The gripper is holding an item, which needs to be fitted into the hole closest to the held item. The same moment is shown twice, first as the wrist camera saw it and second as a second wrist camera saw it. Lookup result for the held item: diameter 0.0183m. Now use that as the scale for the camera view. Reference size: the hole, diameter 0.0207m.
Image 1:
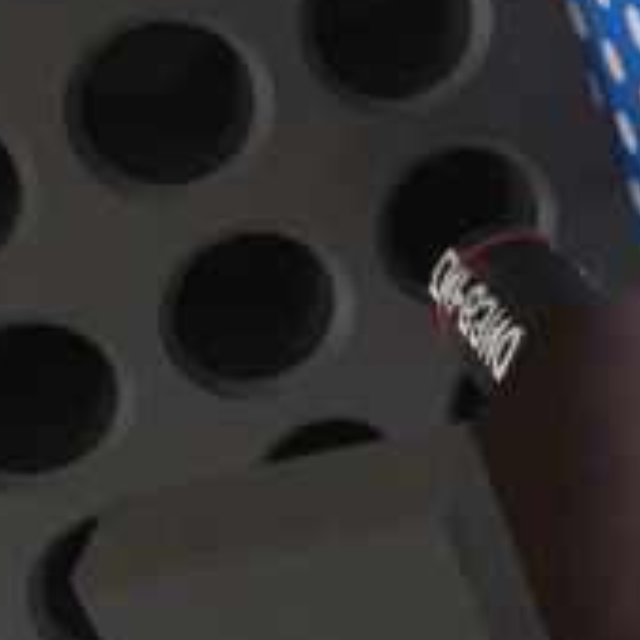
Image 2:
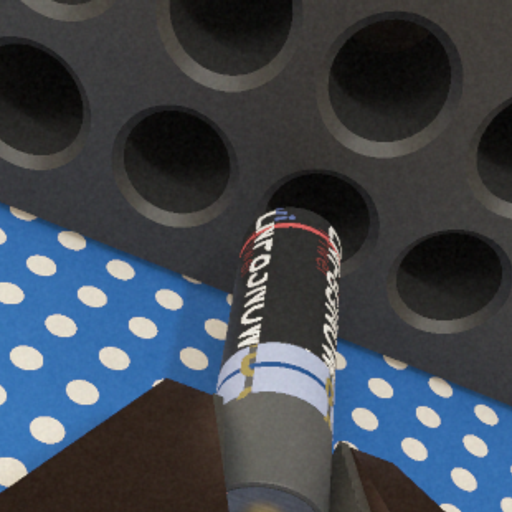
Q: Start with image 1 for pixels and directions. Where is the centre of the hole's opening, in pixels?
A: (468, 226)
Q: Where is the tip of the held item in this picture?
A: (498, 290)
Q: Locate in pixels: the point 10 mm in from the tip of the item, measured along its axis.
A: (522, 317)
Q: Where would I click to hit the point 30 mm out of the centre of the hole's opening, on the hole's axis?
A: (539, 310)
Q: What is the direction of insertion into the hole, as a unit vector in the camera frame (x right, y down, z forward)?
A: [-0.38, -0.34, 0.86]
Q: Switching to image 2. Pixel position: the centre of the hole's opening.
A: (315, 228)
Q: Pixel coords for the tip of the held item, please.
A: (291, 251)
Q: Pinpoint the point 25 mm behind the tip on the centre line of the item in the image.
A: (281, 338)
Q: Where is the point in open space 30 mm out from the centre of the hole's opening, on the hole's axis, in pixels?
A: (302, 322)
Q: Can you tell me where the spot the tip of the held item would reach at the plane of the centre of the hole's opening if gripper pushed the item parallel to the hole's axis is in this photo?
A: (296, 215)
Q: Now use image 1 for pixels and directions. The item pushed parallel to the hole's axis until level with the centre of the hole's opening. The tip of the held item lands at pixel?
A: (472, 257)
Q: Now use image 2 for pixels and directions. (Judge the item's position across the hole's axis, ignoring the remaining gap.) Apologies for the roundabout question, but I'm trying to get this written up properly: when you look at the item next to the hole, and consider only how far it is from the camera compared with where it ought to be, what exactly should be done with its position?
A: Move it farther from the camera
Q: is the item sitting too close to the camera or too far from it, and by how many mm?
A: too close to the camera, 2.2 mm
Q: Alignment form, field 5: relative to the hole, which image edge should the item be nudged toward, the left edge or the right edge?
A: Right edge
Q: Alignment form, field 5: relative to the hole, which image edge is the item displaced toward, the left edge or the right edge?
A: Left edge
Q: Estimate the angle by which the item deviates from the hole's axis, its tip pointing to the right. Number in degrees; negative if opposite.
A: -2
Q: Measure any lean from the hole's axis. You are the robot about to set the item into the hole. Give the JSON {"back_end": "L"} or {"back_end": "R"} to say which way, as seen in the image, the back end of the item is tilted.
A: {"back_end": "R"}
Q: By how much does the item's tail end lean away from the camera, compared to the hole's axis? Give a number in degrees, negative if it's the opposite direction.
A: 1
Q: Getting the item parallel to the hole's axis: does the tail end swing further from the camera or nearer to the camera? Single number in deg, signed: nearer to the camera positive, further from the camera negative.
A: 1
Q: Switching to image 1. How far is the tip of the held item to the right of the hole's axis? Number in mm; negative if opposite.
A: 0.3
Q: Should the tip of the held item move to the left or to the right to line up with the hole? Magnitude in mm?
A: 0.3 mm left
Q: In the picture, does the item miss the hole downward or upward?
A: It misses downward in the picture.
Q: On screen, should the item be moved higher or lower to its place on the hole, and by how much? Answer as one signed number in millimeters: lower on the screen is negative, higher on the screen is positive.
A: +4.5 mm
